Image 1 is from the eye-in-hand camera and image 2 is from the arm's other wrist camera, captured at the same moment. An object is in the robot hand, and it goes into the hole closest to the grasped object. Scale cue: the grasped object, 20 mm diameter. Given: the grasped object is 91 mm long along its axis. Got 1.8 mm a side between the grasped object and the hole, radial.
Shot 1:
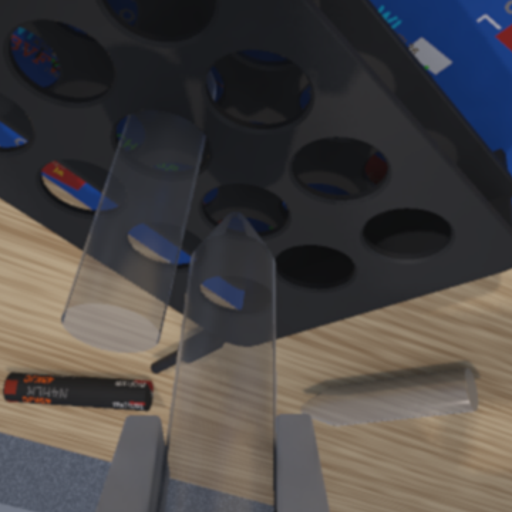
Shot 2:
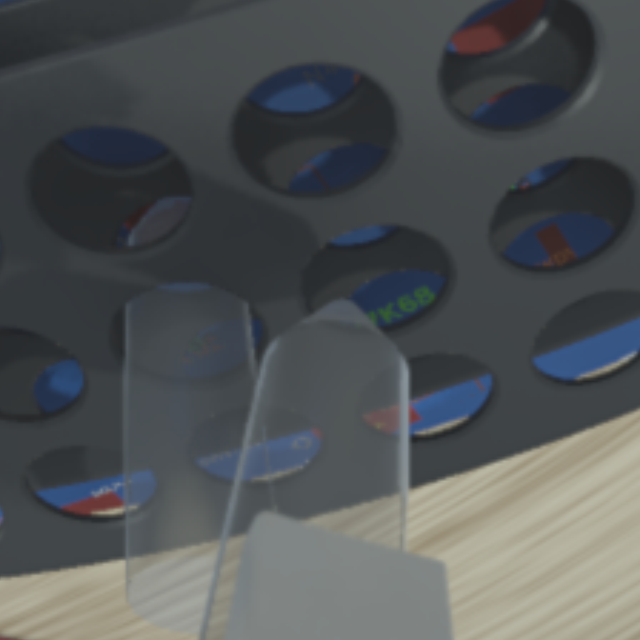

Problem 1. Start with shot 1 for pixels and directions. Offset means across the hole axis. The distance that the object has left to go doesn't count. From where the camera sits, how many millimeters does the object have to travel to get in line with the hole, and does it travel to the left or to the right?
2.1 mm, to the right

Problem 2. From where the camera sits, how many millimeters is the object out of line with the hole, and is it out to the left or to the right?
2.1 mm, to the left

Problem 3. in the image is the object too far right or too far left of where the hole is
too far left

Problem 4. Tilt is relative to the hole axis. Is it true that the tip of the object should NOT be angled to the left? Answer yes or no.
yes

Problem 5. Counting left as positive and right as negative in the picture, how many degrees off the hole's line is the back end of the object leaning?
-4°

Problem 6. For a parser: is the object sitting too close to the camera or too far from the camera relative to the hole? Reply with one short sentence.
It is too close to the camera.

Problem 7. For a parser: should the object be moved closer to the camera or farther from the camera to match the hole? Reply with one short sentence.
It should be moved farther from the camera.

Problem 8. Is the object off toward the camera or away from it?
toward

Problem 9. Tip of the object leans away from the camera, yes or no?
Yes
